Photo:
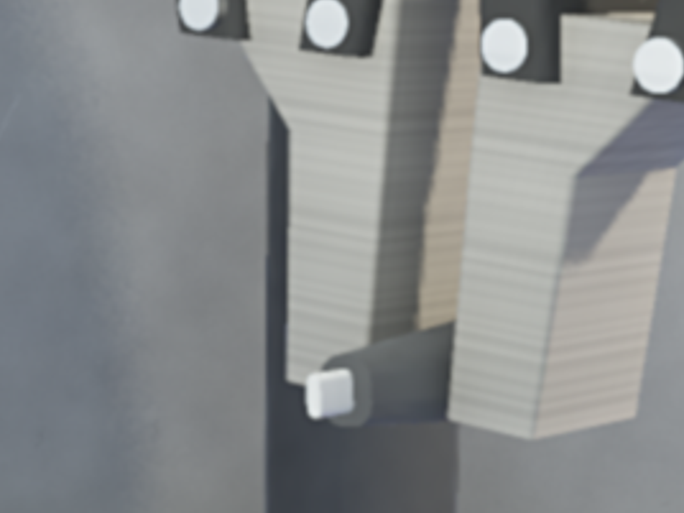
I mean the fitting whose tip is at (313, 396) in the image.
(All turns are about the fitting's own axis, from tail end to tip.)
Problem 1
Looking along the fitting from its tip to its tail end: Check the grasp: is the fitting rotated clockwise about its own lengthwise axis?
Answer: no

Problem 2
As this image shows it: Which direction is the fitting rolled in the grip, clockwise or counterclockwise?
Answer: counterclockwise

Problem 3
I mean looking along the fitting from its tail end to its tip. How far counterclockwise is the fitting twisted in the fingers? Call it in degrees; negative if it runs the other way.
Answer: -9.7

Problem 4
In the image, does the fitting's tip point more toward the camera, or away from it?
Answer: toward
